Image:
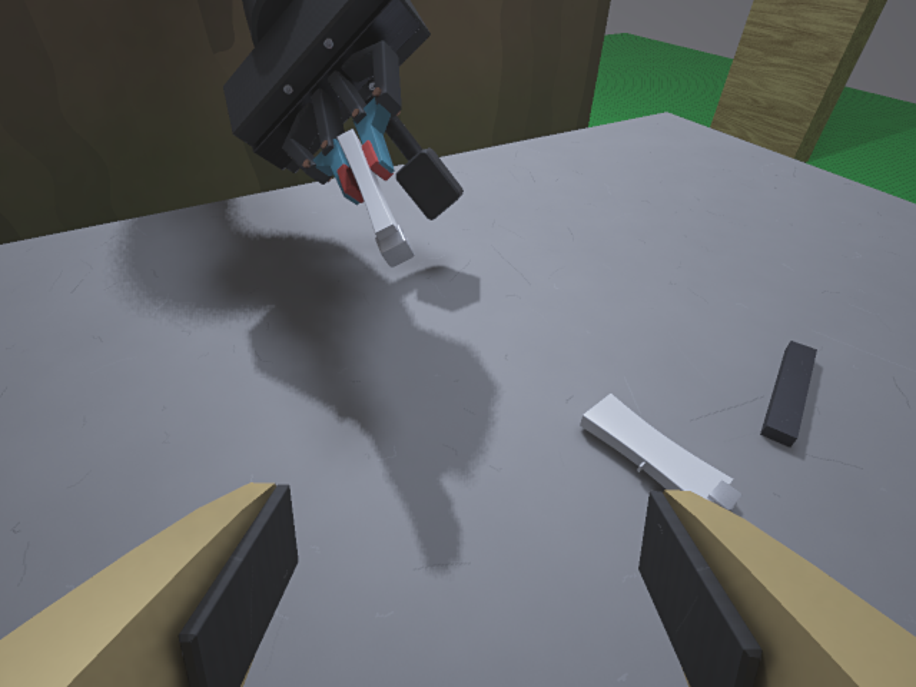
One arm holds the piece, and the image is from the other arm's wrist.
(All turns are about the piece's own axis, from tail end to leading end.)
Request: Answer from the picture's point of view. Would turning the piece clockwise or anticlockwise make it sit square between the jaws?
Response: anticlockwise
